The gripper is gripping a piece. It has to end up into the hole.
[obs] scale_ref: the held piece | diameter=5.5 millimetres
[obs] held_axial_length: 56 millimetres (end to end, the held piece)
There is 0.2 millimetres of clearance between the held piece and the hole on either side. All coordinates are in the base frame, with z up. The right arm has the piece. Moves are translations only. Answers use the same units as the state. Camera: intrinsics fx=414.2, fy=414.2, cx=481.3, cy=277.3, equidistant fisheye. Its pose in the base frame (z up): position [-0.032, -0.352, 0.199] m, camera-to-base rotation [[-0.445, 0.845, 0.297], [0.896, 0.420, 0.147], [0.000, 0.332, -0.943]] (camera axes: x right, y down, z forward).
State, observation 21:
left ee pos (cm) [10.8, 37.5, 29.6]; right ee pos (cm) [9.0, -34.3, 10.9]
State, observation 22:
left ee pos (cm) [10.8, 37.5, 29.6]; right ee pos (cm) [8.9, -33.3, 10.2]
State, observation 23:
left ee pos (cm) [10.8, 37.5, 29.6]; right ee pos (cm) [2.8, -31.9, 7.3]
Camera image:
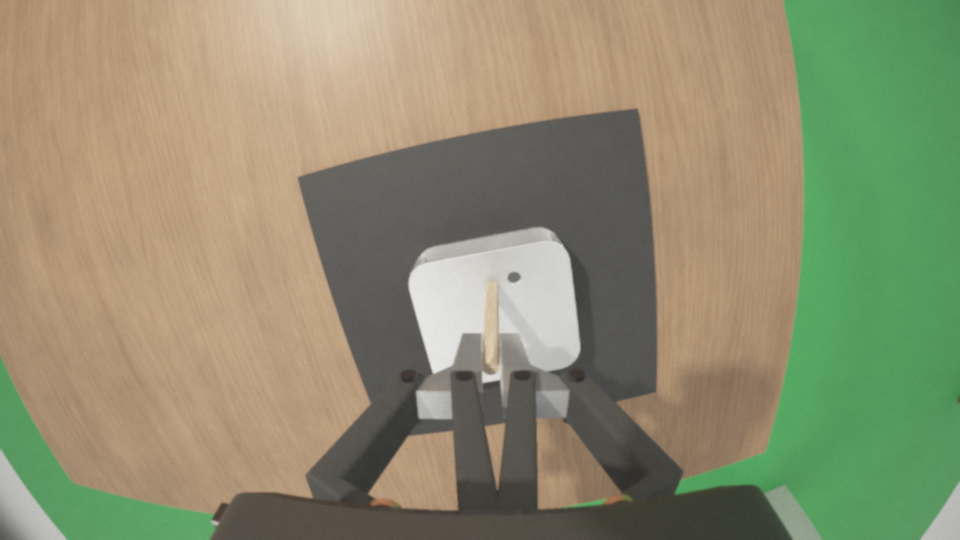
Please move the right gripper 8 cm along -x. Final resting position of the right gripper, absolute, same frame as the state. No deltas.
[-5.2, -31.9, 7.3]
